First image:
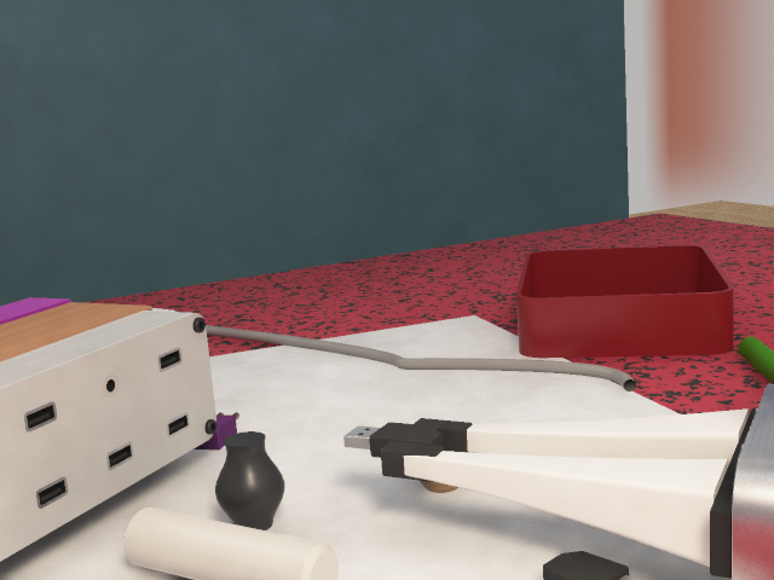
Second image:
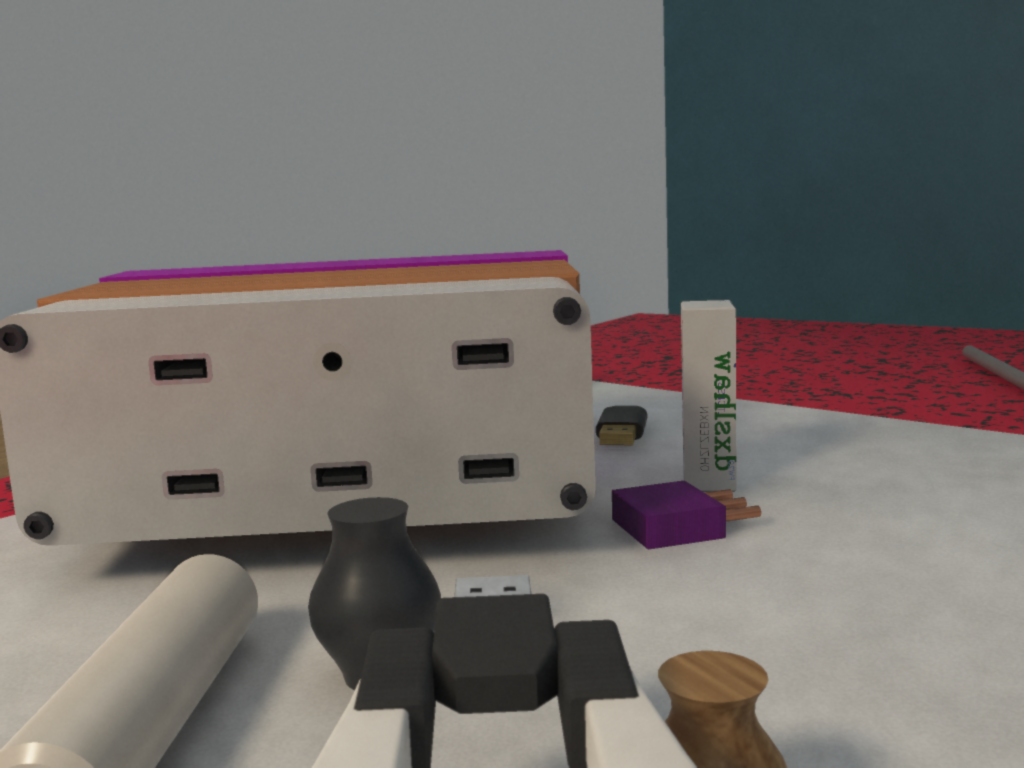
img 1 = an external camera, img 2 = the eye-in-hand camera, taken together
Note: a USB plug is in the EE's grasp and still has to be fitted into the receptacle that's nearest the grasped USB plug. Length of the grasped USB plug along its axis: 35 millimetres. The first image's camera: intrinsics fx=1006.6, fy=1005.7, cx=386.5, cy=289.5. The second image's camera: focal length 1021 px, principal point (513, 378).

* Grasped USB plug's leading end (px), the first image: (351, 436)
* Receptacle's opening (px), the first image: (178, 424)
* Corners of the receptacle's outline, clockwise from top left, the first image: (168, 424), (186, 414), (187, 425), (169, 435)
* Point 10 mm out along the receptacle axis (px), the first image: (197, 426)
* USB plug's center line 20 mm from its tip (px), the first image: (399, 440)
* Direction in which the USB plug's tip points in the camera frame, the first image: [-0.89, -0.02, 0.45]
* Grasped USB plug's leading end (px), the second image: (492, 589)
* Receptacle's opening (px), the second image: (488, 468)
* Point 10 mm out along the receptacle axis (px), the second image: (489, 480)
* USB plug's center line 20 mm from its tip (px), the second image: (494, 642)
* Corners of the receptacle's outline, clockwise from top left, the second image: (463, 460), (513, 457), (514, 476), (464, 479)
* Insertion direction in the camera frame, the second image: [-0.03, -0.19, 0.98]
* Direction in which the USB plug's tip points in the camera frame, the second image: [-0.03, -0.18, 0.98]
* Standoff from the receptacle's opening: 81.6 mm
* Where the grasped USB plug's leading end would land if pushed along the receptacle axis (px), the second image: (487, 456)
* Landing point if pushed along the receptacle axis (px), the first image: (177, 418)
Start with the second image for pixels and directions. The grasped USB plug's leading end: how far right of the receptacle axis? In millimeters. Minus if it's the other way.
-0.1
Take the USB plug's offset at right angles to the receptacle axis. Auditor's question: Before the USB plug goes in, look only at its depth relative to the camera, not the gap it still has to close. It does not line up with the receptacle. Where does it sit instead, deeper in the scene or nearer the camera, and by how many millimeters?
Nearer the camera, 2.9 mm
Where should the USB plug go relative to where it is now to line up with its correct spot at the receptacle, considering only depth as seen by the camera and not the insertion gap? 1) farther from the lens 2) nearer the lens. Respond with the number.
1
